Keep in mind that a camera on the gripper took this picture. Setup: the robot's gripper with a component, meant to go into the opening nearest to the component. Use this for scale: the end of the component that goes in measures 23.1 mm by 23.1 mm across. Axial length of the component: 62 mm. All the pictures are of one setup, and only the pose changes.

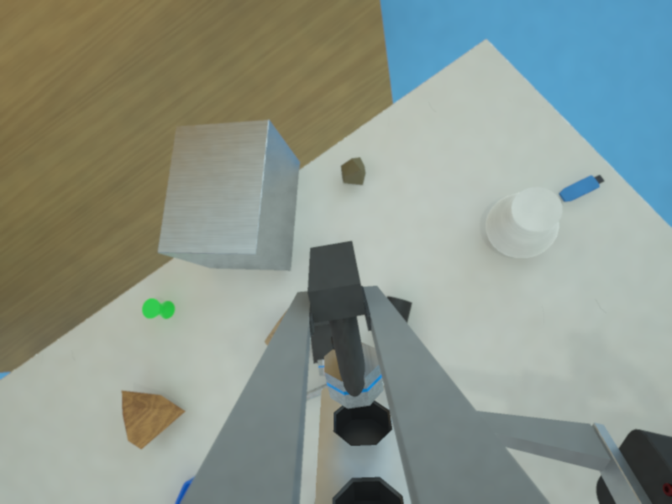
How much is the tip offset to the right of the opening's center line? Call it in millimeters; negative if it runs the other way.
-1

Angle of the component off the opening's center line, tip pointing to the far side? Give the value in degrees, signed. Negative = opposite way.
1

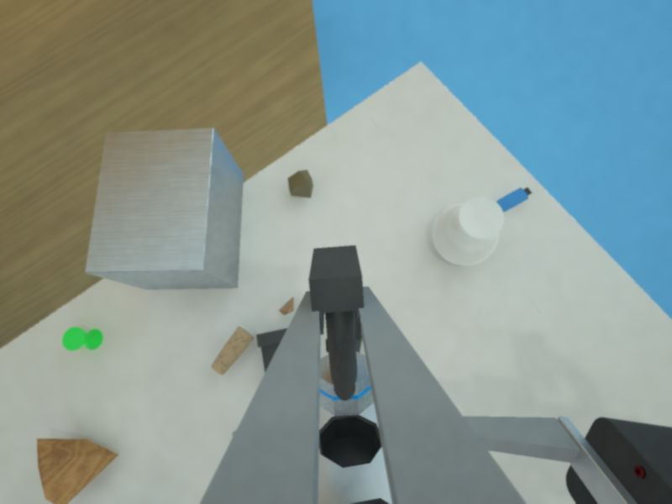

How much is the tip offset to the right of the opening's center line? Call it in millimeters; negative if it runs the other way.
-1

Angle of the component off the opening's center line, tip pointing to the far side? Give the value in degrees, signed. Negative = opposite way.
-4

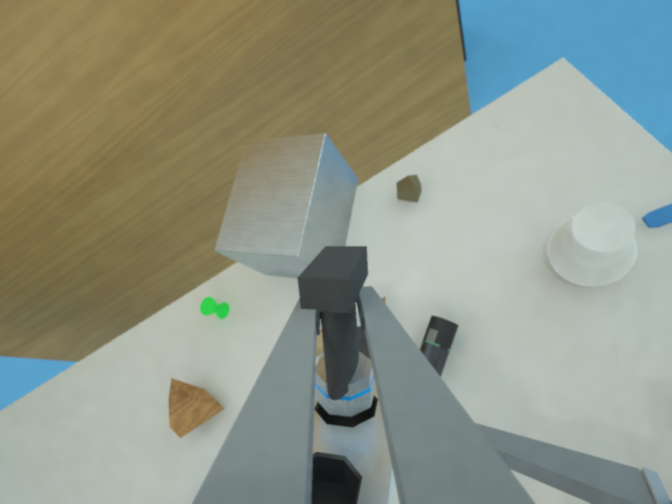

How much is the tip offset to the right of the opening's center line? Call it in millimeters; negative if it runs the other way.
0

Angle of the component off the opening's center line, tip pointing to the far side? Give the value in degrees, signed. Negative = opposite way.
0

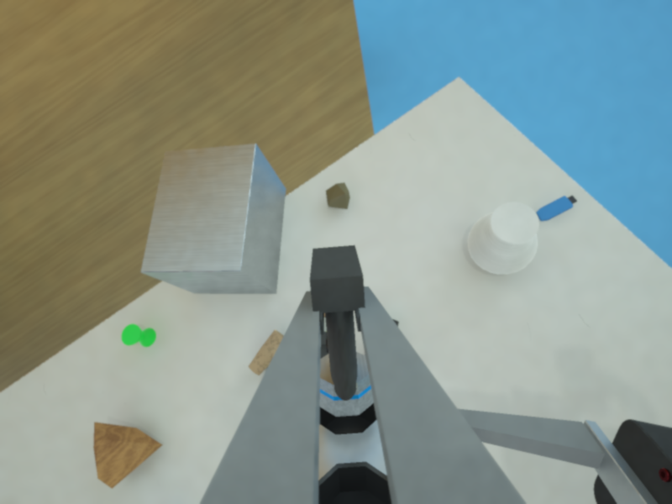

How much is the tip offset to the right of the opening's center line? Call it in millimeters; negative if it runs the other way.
0

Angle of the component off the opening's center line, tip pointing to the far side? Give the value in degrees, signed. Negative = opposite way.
0
